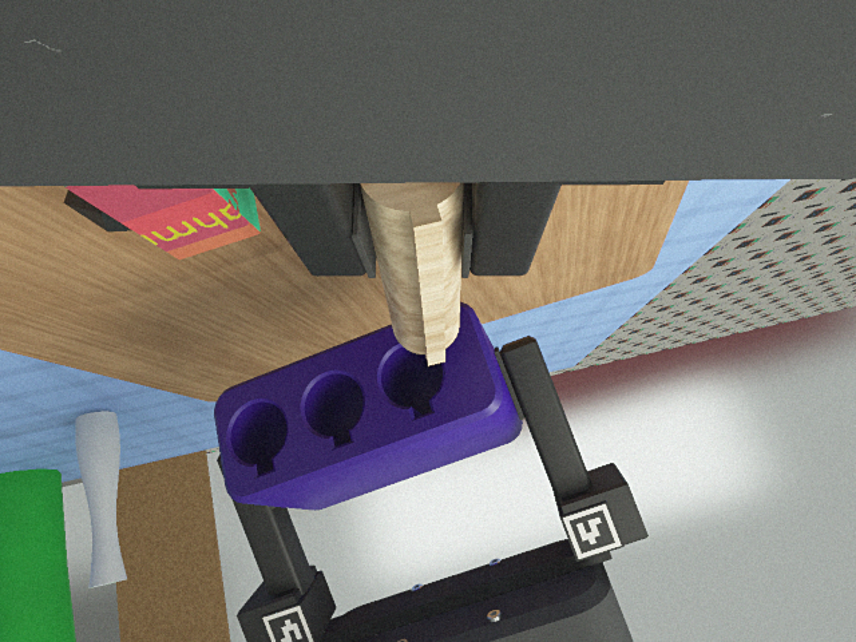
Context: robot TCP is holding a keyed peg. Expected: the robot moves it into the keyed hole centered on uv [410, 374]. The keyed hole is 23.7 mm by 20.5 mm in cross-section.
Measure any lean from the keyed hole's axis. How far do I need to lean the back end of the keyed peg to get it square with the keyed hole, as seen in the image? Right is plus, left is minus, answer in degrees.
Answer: -13°
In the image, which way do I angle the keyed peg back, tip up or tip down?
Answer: Tip up
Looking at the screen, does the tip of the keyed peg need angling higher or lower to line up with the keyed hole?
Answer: Higher
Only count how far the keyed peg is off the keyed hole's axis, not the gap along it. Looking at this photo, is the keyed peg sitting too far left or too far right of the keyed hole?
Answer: It's sitting too far right.
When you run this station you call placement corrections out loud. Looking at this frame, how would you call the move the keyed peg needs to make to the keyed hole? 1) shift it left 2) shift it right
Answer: 1
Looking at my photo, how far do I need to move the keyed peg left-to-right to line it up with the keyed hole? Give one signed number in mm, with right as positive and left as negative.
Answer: -8.7 mm
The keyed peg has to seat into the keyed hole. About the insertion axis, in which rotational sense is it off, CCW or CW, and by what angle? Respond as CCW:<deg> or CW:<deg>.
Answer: CW:2
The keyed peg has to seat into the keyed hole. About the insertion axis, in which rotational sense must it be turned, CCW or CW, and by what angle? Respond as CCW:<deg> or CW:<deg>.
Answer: CCW:2
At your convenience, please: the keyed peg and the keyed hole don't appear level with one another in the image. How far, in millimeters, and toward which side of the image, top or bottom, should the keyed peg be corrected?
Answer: Toward the bottom, 11.6 mm
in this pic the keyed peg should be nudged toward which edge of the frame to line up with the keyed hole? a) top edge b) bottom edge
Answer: b
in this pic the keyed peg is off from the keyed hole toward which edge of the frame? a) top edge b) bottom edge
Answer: a
